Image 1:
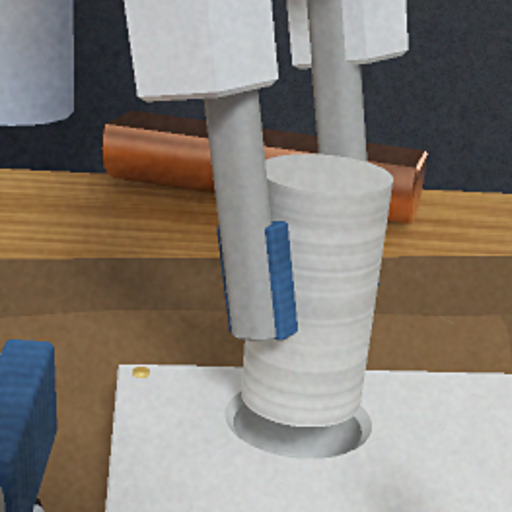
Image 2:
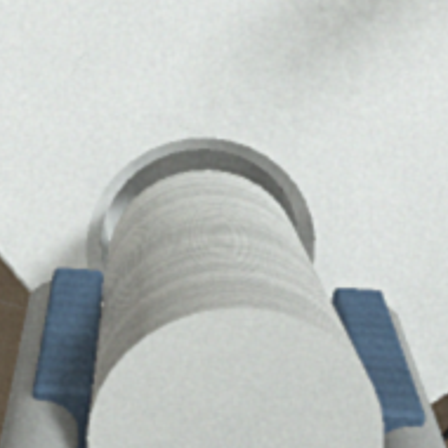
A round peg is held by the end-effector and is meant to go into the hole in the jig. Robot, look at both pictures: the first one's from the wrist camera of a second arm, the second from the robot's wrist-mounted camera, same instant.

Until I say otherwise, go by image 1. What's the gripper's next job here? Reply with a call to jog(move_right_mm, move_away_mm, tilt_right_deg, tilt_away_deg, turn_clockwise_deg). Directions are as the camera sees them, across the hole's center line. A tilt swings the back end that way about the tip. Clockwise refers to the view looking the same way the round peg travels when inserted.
jog(0.0, 0.0, 0, 0, 0)
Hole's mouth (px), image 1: (298, 417)
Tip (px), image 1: (300, 395)
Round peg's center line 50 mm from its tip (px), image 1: (325, 174)
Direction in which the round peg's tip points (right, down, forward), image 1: [-0.06, 0.88, 0.46]
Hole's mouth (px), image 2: (200, 250)
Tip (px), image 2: (202, 263)
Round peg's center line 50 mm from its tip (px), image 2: (234, 443)
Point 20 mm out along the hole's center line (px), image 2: (209, 300)
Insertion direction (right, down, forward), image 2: [0.02, -0.33, 0.94]
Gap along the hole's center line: 6 mm
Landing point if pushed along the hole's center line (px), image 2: (200, 250)
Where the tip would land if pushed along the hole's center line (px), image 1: (298, 417)
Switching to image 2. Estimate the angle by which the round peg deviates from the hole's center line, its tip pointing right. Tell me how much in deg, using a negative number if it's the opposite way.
+0.1
